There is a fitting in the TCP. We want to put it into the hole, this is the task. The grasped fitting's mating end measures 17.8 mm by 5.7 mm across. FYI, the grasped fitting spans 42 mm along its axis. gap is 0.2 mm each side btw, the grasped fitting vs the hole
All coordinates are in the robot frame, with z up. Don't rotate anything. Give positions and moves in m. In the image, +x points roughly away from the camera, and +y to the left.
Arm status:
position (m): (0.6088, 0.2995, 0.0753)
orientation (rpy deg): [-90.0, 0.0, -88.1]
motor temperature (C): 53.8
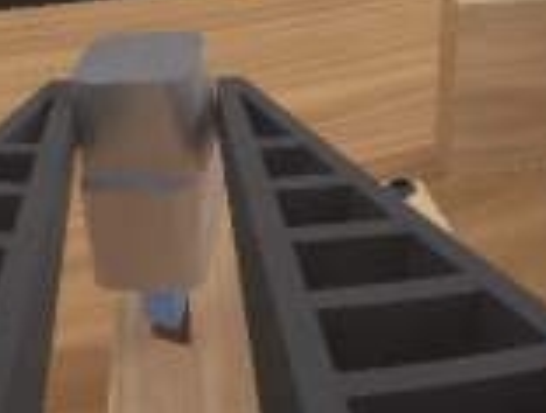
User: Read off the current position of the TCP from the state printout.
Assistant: (0.6088, 0.2995, 0.0753)
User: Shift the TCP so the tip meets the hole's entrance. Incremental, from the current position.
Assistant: (0.0018, 0.0000, -0.0047)
